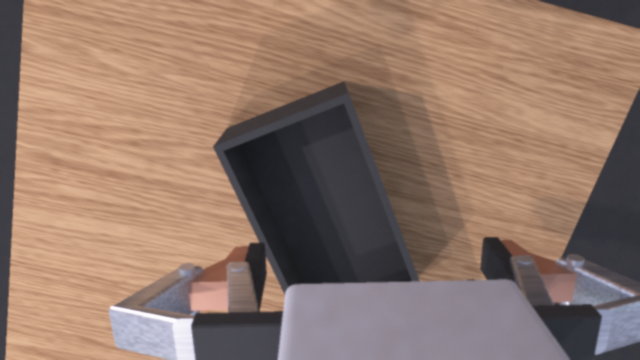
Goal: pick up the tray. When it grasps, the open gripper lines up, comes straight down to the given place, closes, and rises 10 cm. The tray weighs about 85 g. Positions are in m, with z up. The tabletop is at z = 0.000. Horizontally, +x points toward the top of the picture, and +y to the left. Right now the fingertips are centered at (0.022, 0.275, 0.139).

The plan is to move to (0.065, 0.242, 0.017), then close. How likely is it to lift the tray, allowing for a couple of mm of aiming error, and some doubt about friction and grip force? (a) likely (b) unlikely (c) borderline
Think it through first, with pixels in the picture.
Open fingertips: (346, 79) and (479, 76)
Their height above the table: 0.017 m
Way in: a finger hits the tray at (339, 97).
Answer: b

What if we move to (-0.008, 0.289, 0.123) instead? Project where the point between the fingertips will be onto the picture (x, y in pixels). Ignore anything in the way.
(330, 306)

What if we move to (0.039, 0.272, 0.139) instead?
(385, 209)

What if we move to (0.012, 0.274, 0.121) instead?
(369, 257)

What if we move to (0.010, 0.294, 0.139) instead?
(316, 288)

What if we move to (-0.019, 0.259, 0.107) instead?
(400, 305)

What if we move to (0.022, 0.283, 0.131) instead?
(347, 244)

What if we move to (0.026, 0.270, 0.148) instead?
(391, 256)

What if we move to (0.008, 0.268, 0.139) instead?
(393, 292)
